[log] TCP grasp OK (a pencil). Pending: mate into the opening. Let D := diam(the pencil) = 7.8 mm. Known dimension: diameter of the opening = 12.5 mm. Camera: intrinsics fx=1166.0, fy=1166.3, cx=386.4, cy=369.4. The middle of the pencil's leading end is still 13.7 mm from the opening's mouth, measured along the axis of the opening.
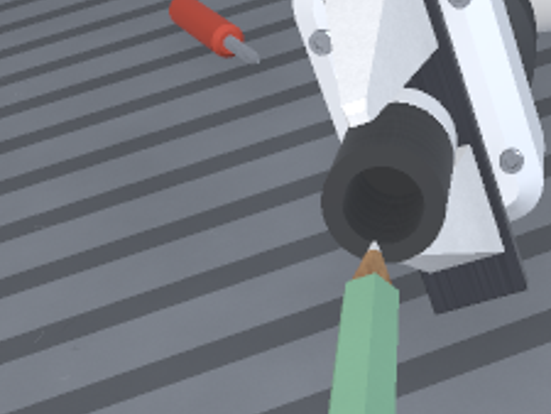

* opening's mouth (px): [383, 205]
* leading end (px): [374, 244]
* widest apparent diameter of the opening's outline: 83 px
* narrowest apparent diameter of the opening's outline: 77 px
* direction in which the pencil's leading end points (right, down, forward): [0.02, -0.50, 0.86]
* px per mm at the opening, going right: 6.7
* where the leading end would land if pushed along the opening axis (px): [385, 207]
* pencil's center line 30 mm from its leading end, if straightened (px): [345, 345]
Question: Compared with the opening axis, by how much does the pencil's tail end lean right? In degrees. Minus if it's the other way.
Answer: 5
